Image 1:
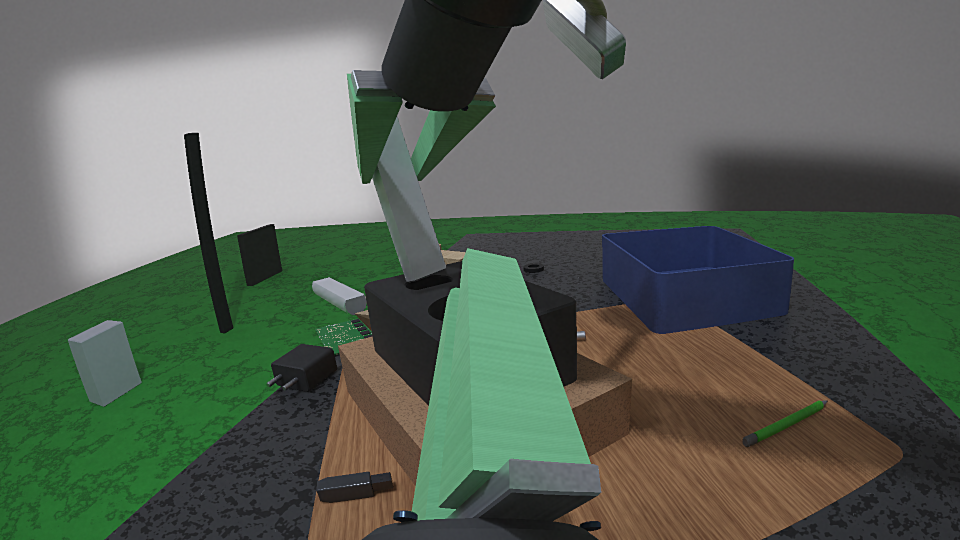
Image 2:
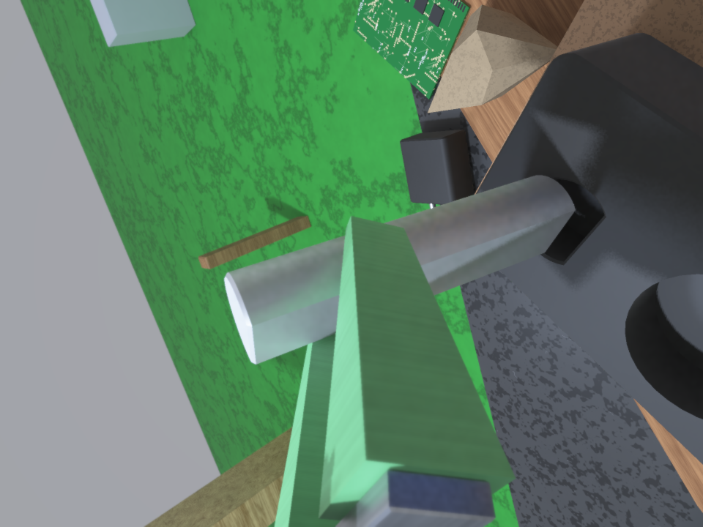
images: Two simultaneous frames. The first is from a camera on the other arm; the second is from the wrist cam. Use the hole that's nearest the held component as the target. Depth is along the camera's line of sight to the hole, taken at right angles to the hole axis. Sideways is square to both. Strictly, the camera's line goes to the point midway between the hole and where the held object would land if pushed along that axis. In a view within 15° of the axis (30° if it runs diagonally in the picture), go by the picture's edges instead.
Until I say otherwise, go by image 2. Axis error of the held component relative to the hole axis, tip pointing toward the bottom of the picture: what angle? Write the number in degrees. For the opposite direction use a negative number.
+9
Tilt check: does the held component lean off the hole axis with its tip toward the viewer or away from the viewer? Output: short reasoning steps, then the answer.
If it were straight, the held component would be seen about 37° from end-on
It's seen about 49° from end-on
Its tail end leans 49 - 37 = 12° away from the viewer, so its tip points toward the viewer
Answer: toward
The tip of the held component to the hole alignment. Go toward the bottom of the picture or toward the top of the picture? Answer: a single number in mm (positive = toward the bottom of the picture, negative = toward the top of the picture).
+5.3
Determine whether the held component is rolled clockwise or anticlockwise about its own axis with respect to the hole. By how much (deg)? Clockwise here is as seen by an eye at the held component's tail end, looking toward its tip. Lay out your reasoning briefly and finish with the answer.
Across its tip, its midline runs from [529, 194] to [565, 236]
Matched to the hole, that would run from [529, 194] to [565, 236]
So it's rolled about 0°
Answer: 0°
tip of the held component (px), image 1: [426, 275]
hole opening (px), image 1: [428, 282]
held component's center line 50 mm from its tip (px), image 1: [404, 208]
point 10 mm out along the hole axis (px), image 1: [427, 268]
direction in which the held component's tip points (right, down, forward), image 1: [0.30, 0.94, 0.15]
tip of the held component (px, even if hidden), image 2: [546, 214]
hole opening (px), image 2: [560, 222]
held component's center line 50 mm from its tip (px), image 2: [432, 254]
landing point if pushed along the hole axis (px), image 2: [552, 211]
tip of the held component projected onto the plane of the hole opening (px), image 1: [427, 280]
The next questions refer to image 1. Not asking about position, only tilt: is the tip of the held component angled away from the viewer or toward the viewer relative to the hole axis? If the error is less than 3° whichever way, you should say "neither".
toward
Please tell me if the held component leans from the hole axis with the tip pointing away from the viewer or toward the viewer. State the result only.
toward
